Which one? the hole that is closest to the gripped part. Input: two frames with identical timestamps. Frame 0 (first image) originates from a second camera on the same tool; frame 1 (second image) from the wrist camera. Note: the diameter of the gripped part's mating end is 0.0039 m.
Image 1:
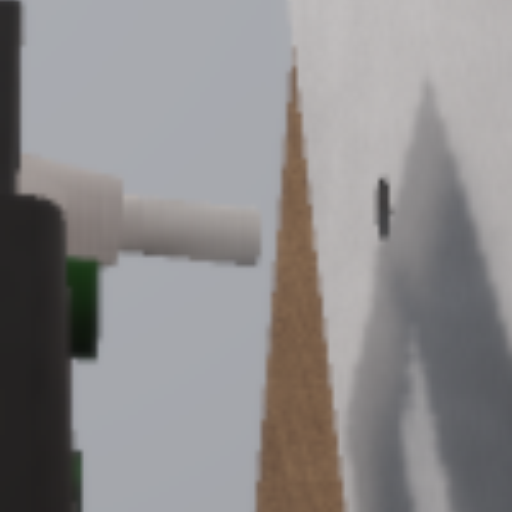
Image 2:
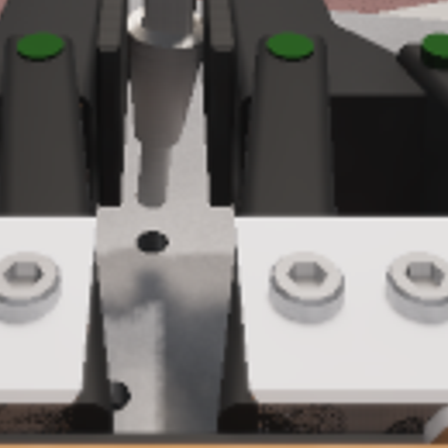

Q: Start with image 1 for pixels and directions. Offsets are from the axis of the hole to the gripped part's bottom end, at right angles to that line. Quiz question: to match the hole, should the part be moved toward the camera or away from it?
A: Away from it
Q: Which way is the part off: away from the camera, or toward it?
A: toward
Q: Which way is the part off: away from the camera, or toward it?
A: toward
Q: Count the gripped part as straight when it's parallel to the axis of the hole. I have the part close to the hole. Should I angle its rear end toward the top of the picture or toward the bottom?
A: Bottom
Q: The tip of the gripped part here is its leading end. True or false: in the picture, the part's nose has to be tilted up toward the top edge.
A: True
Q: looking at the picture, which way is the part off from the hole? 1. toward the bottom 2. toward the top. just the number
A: 1
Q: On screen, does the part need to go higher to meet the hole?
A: Yes
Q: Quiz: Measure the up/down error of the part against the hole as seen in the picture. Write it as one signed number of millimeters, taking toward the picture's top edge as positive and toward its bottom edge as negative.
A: -2.5 mm
